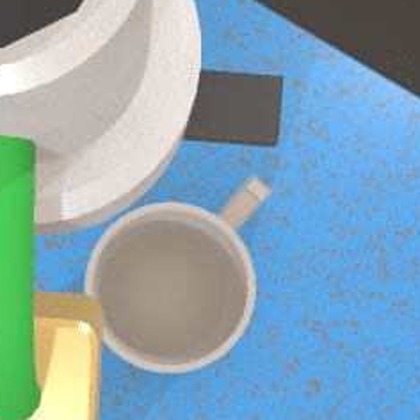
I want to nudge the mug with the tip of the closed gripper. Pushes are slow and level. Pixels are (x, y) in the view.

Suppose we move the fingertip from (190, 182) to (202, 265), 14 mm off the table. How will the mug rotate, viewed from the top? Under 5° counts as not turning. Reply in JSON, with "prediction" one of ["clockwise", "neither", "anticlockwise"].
{"prediction": "clockwise"}
